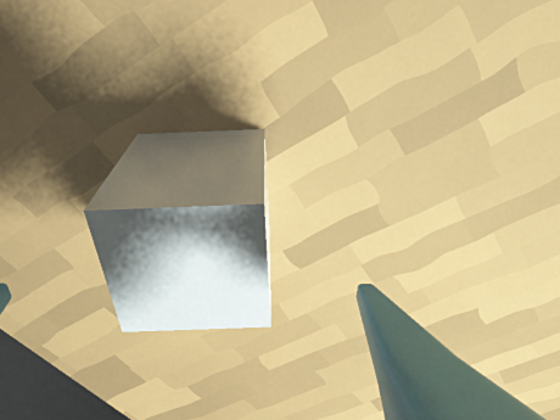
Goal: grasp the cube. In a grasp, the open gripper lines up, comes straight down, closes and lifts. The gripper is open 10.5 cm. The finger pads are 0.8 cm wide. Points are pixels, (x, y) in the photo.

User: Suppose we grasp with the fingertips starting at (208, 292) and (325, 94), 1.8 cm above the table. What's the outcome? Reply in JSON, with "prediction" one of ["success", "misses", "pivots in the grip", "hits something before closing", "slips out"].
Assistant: {"prediction": "slips out"}
